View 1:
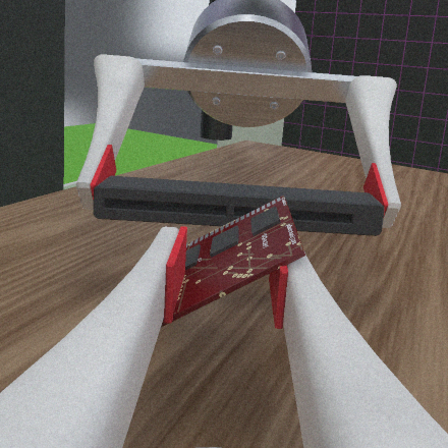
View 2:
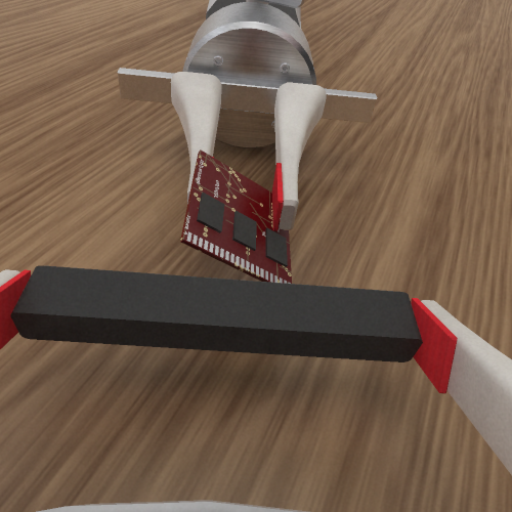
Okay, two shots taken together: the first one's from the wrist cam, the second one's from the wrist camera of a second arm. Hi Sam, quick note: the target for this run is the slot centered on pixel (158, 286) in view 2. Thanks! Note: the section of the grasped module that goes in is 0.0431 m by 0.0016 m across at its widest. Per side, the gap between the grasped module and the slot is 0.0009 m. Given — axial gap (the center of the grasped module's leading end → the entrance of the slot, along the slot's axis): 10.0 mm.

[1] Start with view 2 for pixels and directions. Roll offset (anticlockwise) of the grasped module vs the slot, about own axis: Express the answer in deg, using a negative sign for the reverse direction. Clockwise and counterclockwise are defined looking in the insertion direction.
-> 31.5
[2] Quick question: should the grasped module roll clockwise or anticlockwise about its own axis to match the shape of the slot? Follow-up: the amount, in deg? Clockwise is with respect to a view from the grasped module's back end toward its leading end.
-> Clockwise, 31.5°
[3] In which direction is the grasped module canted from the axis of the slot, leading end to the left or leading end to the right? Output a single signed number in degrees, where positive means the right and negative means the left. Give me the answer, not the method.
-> 0.1
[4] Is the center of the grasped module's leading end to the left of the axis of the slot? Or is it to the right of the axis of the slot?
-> Right
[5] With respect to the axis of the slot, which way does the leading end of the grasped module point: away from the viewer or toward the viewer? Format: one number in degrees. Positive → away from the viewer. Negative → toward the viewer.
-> 0.0
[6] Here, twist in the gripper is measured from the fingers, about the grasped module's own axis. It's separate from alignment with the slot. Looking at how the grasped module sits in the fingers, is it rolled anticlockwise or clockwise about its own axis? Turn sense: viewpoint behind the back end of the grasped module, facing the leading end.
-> Anticlockwise
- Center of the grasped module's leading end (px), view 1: [229, 224]
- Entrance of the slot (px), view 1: [293, 215]
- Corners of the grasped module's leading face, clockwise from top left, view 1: [174, 249], [282, 195], [284, 199], [177, 253]
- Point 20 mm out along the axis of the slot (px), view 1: [300, 235]
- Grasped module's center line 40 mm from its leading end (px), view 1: [225, 278]
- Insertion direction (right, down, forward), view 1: [-0.04, -0.16, 0.99]
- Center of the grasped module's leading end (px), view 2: [239, 269]
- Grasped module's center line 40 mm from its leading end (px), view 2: [244, 189]
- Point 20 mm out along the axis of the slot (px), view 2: [170, 237]
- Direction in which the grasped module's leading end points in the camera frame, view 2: [-0.01, 0.67, -0.74]
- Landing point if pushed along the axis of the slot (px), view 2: [238, 295]
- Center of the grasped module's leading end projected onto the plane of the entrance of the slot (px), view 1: [230, 215]
